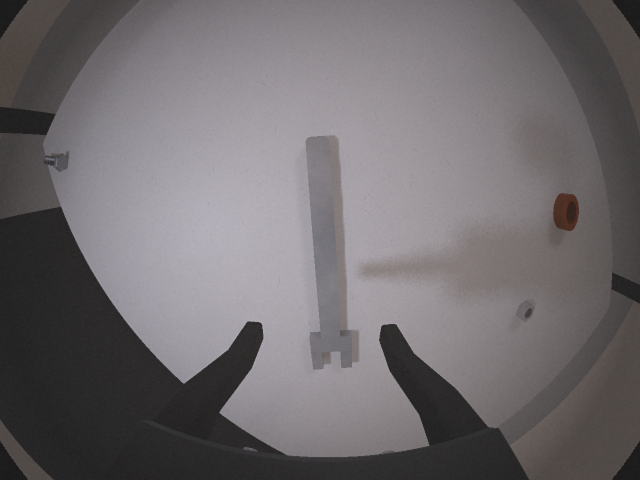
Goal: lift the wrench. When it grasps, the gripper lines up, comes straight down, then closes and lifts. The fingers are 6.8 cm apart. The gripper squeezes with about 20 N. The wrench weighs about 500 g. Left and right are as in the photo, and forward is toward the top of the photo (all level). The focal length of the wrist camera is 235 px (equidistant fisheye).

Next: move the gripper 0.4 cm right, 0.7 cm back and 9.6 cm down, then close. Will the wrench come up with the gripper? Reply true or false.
true
